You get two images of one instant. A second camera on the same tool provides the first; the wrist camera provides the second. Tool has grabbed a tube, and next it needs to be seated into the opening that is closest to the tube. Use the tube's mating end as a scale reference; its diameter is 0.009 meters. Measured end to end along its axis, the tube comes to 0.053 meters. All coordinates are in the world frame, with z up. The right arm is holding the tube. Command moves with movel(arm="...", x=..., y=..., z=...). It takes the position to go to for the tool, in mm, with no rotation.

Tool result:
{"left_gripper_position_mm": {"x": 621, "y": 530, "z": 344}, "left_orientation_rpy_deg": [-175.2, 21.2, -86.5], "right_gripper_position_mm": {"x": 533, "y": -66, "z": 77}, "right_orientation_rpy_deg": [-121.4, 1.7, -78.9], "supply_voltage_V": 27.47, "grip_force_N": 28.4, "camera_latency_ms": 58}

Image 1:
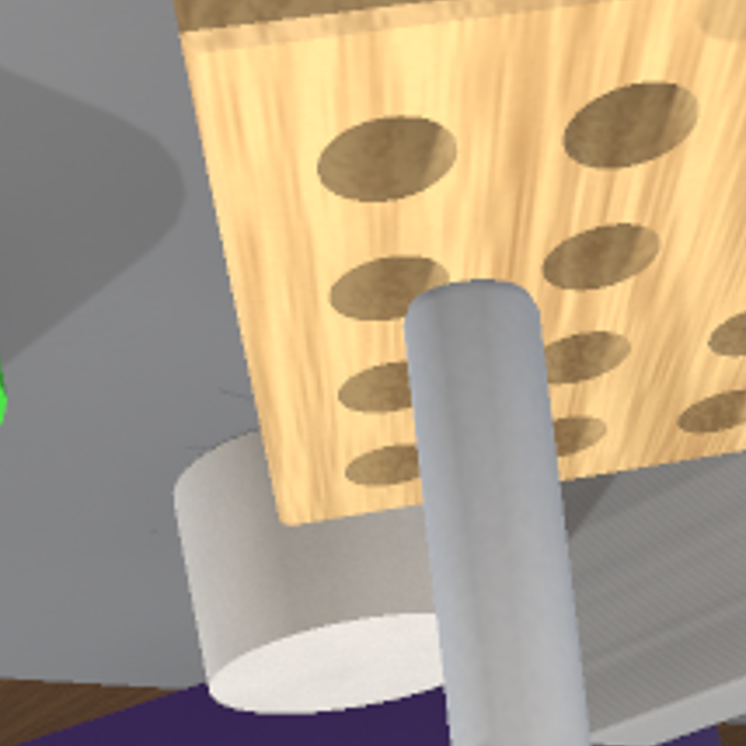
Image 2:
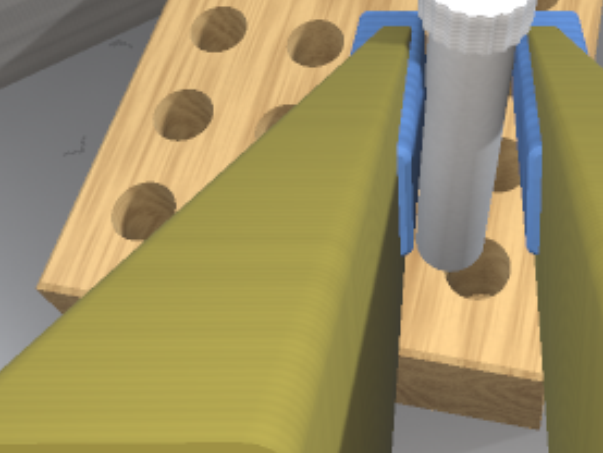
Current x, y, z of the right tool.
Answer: {"x": 533, "y": -66, "z": 77}
